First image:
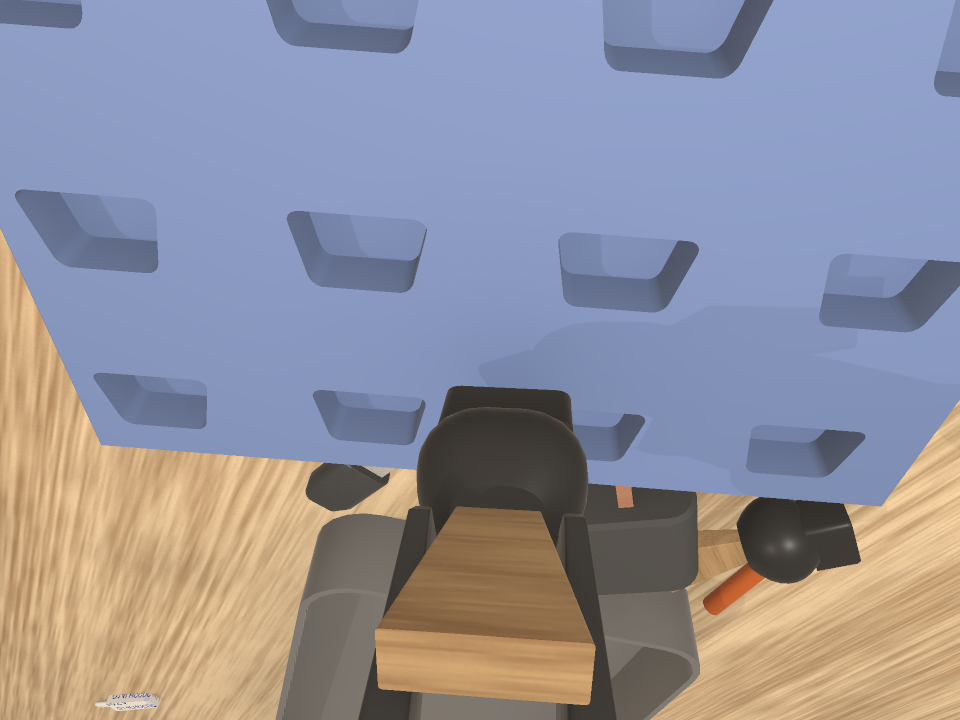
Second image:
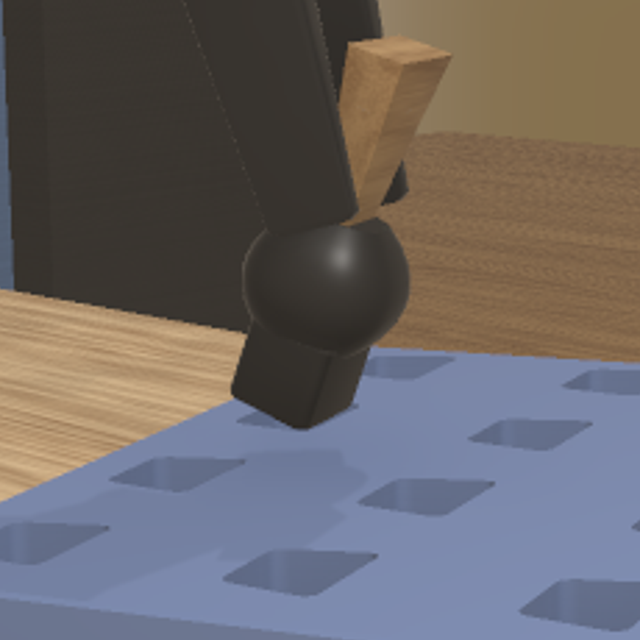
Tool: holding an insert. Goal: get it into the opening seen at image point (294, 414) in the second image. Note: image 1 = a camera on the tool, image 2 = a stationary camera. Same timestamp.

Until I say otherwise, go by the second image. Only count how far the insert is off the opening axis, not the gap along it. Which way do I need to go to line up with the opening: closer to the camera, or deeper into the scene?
Deeper into the scene.
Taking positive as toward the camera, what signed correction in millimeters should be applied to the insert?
-30.8 mm
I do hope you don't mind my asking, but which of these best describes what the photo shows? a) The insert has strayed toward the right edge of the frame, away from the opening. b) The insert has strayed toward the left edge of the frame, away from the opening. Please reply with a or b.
b
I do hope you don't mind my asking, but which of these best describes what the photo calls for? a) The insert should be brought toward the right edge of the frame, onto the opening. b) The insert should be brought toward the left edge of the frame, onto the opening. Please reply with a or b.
a
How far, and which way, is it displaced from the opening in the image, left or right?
1.2 mm left
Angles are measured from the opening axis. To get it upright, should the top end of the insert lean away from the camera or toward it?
away
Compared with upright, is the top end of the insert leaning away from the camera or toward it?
toward
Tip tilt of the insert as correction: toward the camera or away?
As correction, the tip should be tilted 6° toward the camera.
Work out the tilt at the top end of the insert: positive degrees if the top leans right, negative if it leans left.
+18°
